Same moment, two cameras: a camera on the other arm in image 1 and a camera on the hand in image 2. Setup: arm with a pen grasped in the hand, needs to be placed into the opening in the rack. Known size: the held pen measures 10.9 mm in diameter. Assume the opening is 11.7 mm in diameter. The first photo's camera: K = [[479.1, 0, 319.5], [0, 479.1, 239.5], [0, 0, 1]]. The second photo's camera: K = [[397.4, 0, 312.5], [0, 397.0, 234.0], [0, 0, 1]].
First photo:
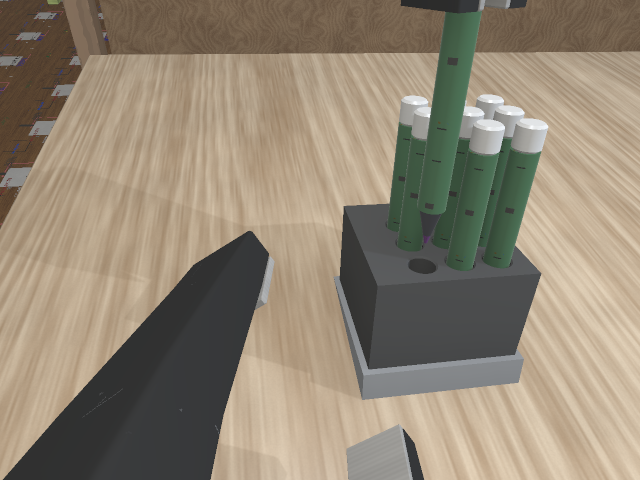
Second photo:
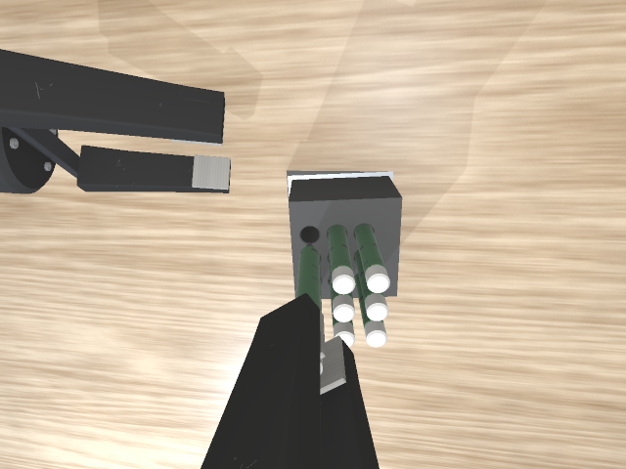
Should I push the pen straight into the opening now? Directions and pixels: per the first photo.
Yes. It's lined up and straight, so push it straight in.
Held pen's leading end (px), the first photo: (425, 242)
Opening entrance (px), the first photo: (422, 264)
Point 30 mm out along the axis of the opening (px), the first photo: (432, 199)
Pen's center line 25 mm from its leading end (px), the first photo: (434, 186)
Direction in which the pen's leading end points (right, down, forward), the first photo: [-0.02, 0.85, 0.52]
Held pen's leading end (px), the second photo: (309, 242)
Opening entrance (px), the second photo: (310, 235)
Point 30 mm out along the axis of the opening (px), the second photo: (309, 258)
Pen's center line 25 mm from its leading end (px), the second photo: (309, 262)
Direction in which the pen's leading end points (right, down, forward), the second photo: [0.00, -0.41, 0.91]
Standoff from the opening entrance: 11 mm
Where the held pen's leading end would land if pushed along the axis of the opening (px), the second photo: (309, 234)
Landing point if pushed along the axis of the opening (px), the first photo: (421, 265)
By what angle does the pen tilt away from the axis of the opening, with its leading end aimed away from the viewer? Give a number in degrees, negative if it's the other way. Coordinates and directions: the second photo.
0.1
